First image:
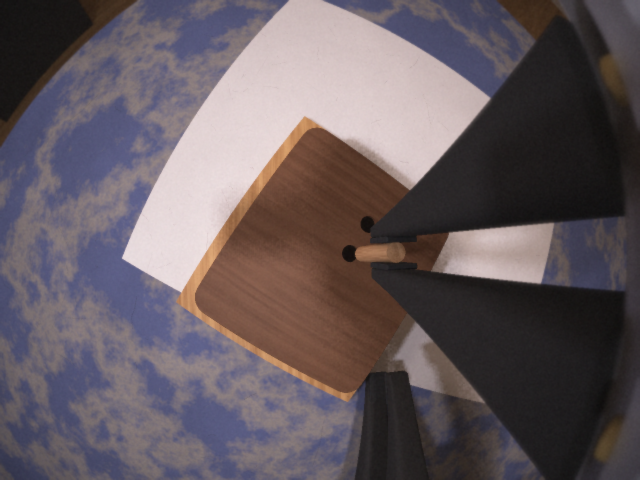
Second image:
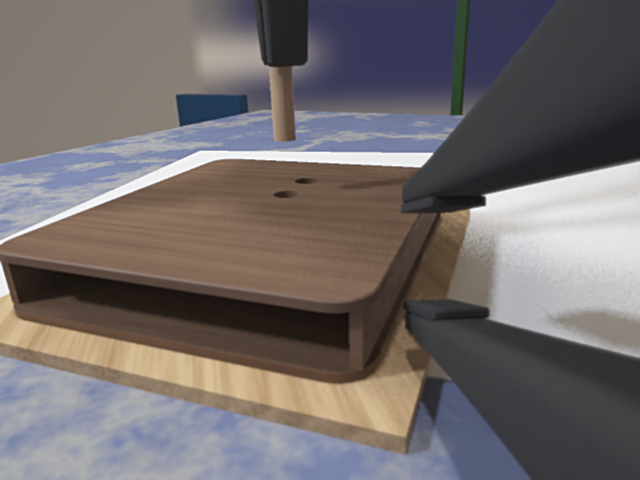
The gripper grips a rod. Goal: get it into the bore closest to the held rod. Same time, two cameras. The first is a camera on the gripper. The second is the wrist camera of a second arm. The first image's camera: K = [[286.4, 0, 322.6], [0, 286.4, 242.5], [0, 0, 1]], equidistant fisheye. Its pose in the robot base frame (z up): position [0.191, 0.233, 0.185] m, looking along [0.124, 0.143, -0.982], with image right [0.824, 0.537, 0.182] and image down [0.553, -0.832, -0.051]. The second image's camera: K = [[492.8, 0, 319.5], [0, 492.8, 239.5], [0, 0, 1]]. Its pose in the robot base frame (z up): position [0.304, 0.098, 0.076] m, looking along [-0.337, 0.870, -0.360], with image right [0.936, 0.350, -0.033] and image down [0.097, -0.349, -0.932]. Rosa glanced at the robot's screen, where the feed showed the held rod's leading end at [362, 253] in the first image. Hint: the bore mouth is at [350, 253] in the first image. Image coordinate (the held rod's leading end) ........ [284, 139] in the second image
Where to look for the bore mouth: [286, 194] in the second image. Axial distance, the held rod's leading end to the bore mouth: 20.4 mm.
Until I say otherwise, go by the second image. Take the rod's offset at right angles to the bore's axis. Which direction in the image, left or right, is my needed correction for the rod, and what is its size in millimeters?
Left, 0.6 mm
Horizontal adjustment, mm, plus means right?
-0.6 mm
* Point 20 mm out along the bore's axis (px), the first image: [361, 252]
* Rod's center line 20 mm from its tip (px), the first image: [376, 253]
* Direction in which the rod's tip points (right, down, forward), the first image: [-0.18, 0.05, 0.98]
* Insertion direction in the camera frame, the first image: [-0.18, 0.05, 0.98]
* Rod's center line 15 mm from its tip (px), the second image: [282, 96]
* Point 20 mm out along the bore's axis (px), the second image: [283, 140]
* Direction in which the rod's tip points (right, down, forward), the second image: [0.03, 0.93, 0.36]
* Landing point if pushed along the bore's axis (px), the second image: [288, 194]
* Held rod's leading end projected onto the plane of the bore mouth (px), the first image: [351, 254]
